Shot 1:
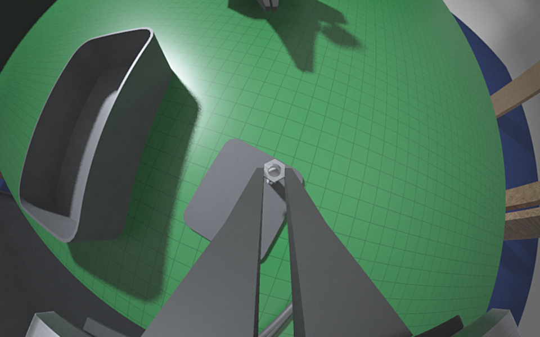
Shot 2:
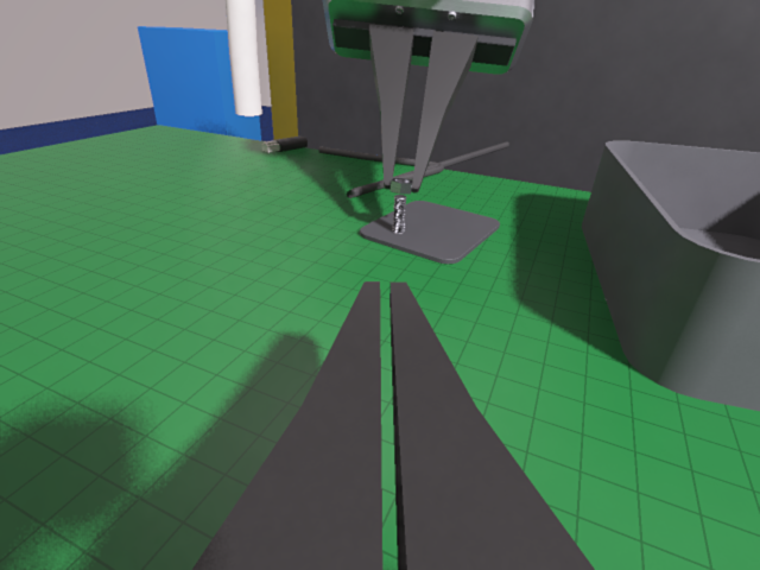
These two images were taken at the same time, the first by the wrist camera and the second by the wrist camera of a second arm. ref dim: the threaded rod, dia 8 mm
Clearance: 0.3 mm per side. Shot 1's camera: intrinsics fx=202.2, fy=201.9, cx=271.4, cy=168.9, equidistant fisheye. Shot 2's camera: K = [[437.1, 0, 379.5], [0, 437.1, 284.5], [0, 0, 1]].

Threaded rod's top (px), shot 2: (400, 196)
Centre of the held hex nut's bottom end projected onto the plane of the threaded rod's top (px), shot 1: (273, 173)
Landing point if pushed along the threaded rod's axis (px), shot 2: (400, 196)
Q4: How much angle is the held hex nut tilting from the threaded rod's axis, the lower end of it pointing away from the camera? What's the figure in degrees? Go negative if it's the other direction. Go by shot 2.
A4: -4
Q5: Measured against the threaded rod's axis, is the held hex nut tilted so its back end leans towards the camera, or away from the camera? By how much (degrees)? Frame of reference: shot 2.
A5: 4° away
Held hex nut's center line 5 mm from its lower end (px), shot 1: (274, 170)
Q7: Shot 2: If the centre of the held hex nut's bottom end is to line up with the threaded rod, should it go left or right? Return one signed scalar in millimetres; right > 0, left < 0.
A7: 0
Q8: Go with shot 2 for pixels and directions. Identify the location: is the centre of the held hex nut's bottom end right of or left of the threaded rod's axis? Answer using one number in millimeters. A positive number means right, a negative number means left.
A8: 0
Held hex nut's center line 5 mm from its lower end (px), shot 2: (401, 183)
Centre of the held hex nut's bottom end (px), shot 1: (274, 172)
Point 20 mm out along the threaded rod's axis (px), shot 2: (402, 164)
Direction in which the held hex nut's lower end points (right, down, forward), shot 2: [-0.10, 0.89, 0.44]
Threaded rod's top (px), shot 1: (273, 173)
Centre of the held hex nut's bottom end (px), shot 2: (400, 191)
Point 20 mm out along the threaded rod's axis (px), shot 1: (276, 165)
